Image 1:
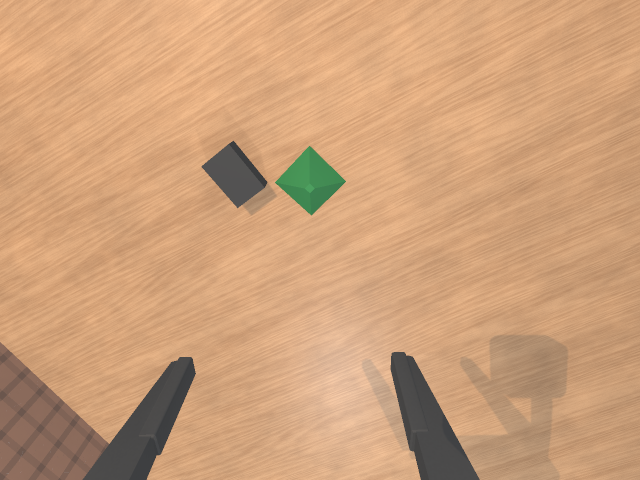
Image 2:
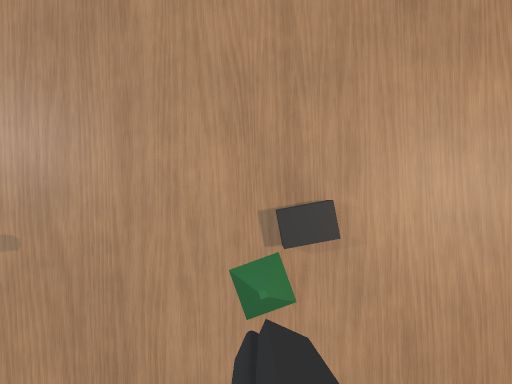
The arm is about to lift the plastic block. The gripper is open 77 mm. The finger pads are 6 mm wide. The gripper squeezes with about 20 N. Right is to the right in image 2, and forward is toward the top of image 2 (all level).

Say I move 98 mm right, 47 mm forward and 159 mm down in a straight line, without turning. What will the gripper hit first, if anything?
Nothing
